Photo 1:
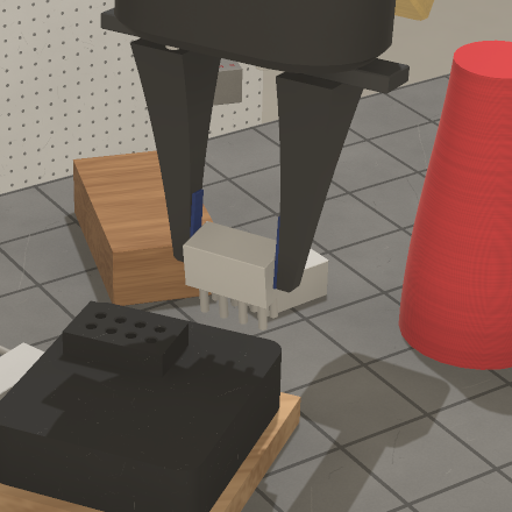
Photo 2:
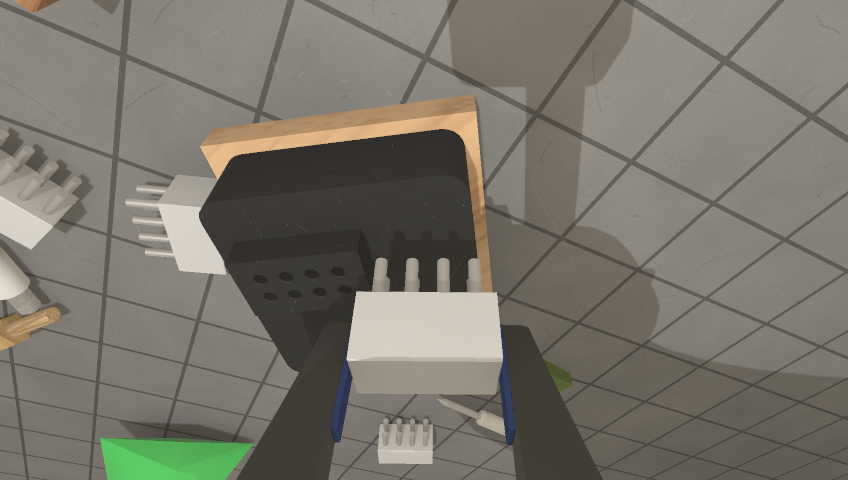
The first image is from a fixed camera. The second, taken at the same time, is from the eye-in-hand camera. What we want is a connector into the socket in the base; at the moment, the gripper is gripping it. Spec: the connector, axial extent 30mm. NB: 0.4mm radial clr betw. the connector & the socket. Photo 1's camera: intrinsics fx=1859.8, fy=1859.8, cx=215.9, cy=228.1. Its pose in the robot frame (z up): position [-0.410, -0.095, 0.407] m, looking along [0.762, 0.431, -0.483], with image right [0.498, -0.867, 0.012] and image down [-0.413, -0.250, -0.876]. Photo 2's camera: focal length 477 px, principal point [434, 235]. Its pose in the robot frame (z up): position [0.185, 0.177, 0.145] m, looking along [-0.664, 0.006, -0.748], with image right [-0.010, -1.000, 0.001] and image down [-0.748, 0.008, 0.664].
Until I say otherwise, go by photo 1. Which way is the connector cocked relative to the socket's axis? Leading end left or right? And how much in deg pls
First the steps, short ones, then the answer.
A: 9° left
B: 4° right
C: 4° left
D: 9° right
Leading end at [239, 312]
30 mm back along its center line: [235, 244]
If it were straight, that would be at [240, 240]
The difference has a component of 5.8 px left
At about 2.84 px/mm, that's 5.8 / 2.84 = 2.0 mm
Its tail end leans asin(2.0 / 30) = 4° that way, so its leading end points right
Answer: B
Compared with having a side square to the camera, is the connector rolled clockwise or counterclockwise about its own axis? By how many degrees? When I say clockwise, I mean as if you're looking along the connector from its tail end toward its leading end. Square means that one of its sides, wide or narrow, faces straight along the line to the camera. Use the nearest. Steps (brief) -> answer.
Across its leading end, its midline runs from [207, 303] to [271, 322]
Square to the camera, that would run from [202, 314] to [275, 310]
So it's rolled about 32° clockwise
Answer: 32° clockwise
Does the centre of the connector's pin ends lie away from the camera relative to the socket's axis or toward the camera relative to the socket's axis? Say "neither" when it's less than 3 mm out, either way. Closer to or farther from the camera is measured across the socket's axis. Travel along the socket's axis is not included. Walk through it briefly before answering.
Photo 1: leading end at [239, 312], socket at [125, 327]
Photo 2: leading end at [428, 271], socket at [303, 285]
Let g be the gap along the axis, d the offset away from photo 1's camera, and s the offset to the right in photo 1
s ≈ 41.3 mm
In photo 1 it looks 4.6 mm out along the axis: 0.85 g + 0.53 d - 0.02 s = 4.6
In photo 2 it looks -11.2 mm out along the axis: 0.76 g - 0.4 d - 0.51 s = -11.2
Solving: g = 10.0 mm, d = -5.7 mm
Answer: toward
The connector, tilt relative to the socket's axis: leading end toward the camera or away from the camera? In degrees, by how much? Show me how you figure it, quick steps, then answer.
Leading end at [239, 312]
30 mm back along its center line: [235, 244]
If it were straight, that would be at [240, 240]
The difference has a component of 3.8 px toward the camera
At about 1.39 px/mm, that's 3.8 / 1.39 = 2.7 mm
Its tail end leans asin(2.7 / 30) = 5° that way, so its leading end points away from the camera
Answer: 5° away
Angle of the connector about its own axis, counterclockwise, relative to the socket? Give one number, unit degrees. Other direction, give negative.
-8
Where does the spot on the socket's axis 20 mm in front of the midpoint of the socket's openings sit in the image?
[124, 280]
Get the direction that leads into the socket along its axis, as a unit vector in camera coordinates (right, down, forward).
[-0.01, 0.88, 0.48]
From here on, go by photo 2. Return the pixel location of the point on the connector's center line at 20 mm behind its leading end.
[426, 338]
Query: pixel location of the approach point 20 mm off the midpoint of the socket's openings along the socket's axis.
[287, 339]
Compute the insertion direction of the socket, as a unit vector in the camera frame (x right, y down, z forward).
[0.00, -0.66, 0.75]
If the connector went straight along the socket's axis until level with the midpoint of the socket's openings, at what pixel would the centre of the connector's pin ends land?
[428, 245]
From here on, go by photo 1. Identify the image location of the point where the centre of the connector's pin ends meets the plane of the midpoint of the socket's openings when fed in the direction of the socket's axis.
[238, 336]
